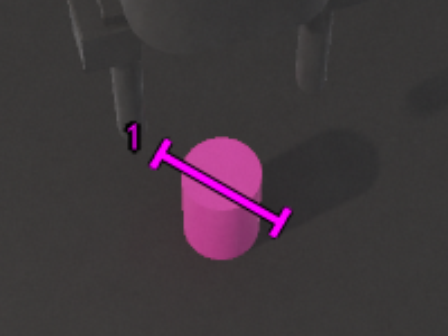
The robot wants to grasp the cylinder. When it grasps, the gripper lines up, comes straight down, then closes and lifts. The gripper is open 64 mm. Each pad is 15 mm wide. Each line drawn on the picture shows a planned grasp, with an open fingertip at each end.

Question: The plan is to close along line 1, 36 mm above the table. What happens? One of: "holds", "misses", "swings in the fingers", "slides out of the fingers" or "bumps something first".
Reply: holds
